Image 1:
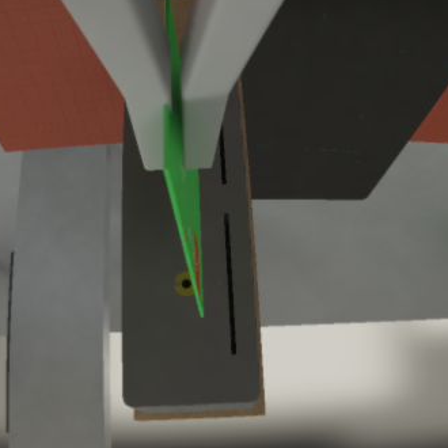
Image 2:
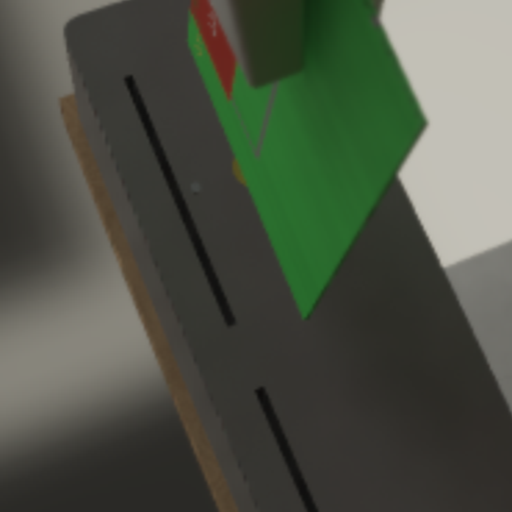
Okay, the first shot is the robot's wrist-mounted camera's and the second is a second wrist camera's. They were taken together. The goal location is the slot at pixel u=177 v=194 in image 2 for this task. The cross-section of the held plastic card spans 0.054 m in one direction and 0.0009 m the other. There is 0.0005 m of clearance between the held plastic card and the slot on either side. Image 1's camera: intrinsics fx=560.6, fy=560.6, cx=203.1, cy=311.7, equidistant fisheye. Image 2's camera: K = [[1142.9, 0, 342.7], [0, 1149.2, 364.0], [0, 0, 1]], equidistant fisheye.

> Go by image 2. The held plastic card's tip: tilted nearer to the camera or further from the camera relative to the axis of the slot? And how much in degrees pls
5.2° further
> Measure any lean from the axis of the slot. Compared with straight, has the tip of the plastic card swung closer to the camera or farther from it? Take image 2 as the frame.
farther
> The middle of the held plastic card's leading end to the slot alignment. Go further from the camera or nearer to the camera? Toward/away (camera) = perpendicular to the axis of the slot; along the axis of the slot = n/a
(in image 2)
further
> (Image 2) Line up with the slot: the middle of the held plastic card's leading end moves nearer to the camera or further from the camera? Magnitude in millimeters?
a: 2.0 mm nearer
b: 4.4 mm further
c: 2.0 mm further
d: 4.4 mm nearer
b
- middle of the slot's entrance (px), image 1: (229, 281)
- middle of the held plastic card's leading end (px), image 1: (199, 242)
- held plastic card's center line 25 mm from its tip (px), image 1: (192, 206)
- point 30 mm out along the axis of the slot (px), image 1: (227, 254)
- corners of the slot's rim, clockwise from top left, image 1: (223, 214), (228, 214), (236, 353), (231, 353)
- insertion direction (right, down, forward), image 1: [0.07, 0.23, 0.97]
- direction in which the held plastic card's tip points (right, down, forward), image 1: [0.08, 0.33, 0.94]
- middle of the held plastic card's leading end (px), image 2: (245, 175)
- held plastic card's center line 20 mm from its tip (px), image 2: (256, 131)
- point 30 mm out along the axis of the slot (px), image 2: (175, 120)
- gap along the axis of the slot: 19.0 mm
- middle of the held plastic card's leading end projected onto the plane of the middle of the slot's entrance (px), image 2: (241, 218)
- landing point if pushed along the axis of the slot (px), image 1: (203, 260)
